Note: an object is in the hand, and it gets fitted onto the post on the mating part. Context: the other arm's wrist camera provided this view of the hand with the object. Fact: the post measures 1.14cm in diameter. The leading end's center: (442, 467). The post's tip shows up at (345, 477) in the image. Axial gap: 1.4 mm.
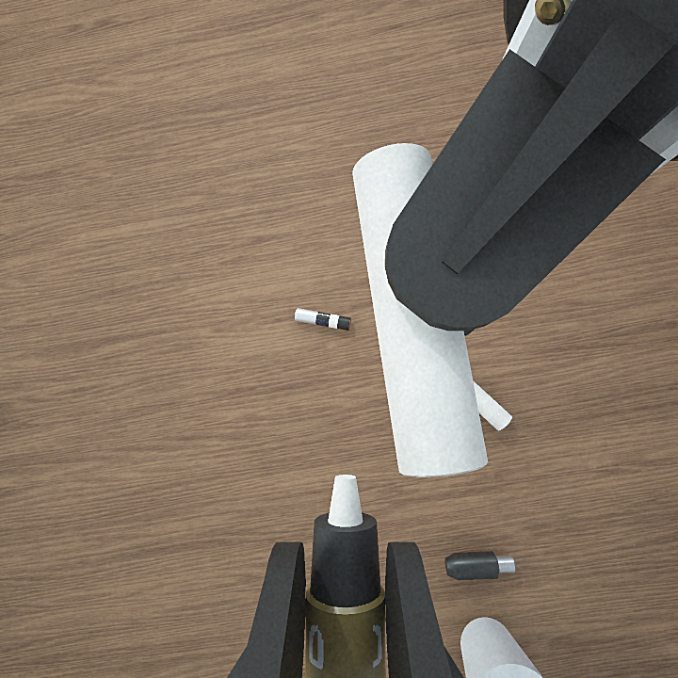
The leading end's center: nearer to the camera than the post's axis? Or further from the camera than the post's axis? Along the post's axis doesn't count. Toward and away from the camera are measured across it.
further
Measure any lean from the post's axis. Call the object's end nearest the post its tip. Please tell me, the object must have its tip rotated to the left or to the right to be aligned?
To the left.
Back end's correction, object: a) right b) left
a
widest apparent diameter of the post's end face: 21 px
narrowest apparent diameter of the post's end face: 5 px
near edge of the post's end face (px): (344, 479)
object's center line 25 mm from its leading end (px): (417, 321)
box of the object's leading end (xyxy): [399, 458, 488, 477]
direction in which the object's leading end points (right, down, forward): [0.14, 0.98, -0.14]
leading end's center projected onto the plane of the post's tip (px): (443, 476)
